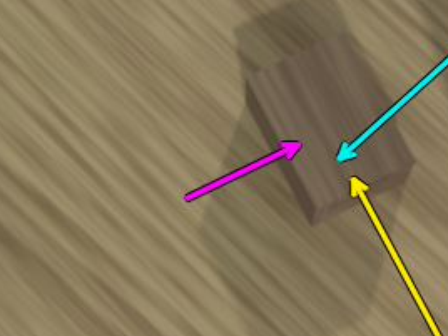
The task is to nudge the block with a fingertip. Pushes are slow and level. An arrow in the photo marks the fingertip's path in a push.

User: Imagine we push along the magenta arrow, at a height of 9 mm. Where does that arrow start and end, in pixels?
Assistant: From [187, 198] to [297, 145]

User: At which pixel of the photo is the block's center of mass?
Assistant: [327, 130]

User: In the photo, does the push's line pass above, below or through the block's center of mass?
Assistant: Through it

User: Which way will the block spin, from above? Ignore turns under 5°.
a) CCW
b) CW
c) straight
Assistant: c
